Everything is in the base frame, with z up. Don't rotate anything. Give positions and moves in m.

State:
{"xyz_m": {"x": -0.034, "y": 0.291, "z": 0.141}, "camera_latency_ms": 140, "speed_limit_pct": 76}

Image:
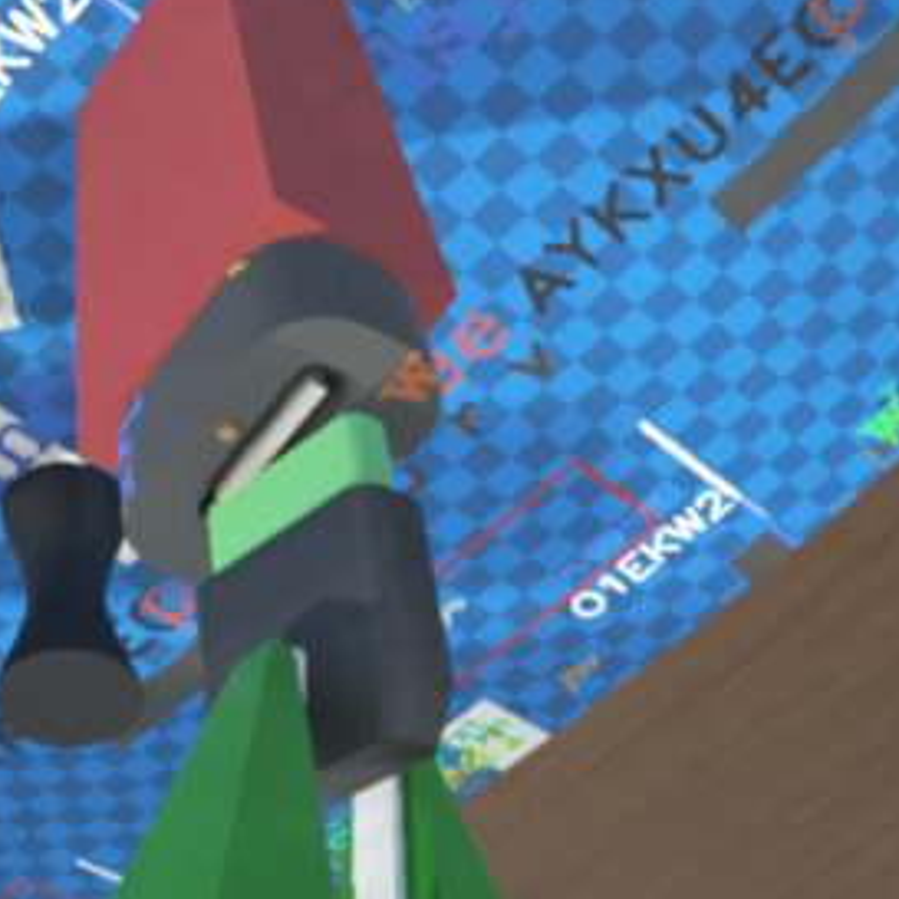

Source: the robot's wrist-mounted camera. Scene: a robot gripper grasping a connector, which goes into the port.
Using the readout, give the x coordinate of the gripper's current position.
-0.034
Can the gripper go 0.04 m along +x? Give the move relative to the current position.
{"x": 0.040, "y": 0.000, "z": 0.000}
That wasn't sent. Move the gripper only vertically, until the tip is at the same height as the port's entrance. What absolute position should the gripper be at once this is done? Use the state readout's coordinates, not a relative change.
{"x": -0.034, "y": 0.291, "z": 0.136}
